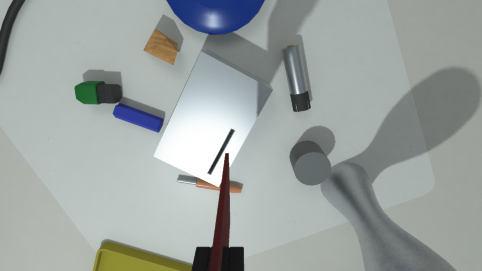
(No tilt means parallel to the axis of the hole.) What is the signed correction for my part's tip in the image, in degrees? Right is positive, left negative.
2°

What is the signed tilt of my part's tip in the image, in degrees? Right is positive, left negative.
-2°

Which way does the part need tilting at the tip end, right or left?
Right

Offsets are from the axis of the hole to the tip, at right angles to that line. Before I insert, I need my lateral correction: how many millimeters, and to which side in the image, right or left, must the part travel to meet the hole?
9 mm, left

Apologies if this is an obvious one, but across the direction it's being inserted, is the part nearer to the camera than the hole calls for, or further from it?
nearer

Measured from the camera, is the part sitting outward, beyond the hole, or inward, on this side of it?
Inward

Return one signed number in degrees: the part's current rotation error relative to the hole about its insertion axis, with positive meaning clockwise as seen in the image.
-28
